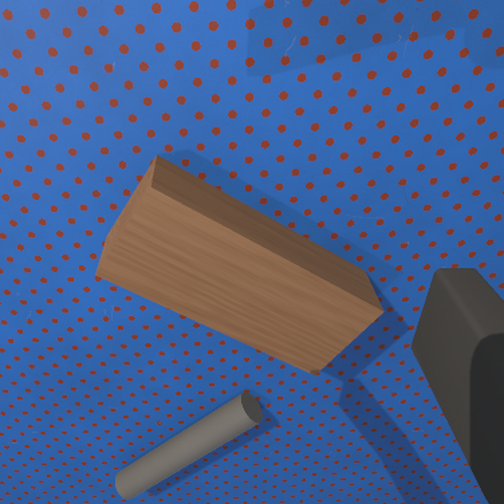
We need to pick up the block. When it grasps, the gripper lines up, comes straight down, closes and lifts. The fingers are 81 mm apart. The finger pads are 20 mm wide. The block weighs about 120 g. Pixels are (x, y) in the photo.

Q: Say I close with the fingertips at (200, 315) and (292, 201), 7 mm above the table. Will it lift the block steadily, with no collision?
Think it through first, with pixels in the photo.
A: Way in: clear.
The fingers overlap it by 24 mm from their tips.
Width at the pads: 50 mm
Once gripped, the pads press on it head-on.
Weight: about 120 g
Center of mass: (241, 272), 1 mm horizontally from the middle of where it's gripped
The pads can hold that.
Answer: Yes.
